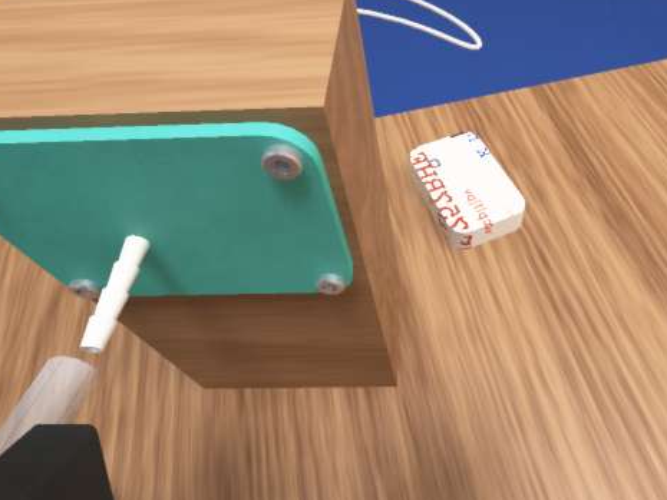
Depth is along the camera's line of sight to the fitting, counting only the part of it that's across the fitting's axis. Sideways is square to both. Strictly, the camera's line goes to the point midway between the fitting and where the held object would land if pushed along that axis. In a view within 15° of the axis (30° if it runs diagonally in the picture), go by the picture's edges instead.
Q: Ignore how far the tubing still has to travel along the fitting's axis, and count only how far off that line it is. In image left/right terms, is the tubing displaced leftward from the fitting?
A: Yes

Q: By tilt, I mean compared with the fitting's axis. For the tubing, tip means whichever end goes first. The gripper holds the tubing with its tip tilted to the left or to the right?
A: The tip is tilted to the right.

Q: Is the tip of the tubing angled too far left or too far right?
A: Too far right

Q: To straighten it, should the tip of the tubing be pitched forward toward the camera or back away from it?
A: The tip should be pitched forward toward the camera.

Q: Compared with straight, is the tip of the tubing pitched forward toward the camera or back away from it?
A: The tip is pitched back away from the camera.

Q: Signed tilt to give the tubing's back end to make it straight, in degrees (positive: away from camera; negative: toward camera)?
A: +7°
